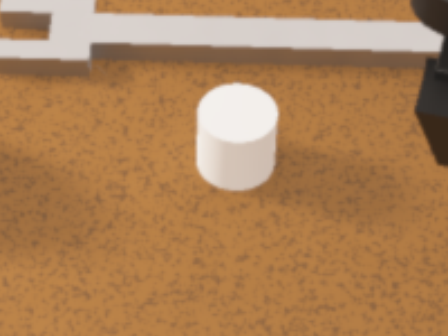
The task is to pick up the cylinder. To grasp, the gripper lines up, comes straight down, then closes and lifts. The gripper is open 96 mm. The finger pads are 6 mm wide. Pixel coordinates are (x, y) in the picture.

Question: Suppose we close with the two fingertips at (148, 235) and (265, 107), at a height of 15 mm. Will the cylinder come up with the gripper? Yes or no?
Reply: Yes
